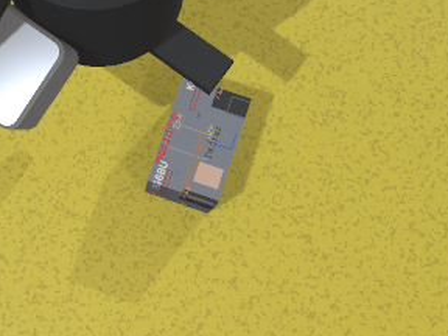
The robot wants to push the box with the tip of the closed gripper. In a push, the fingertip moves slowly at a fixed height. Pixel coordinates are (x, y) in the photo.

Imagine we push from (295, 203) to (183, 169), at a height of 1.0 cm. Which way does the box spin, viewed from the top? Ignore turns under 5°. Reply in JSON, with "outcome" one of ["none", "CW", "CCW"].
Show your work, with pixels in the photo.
In the photo, it goes mostly left.
The center of mass is at (195, 147). Projected to the push's height, it's at (193, 151).
The push's line passes below the center of mass.
Pushing left, below the center of mass, turns it clockwise.
Answer: {"outcome": "CW"}
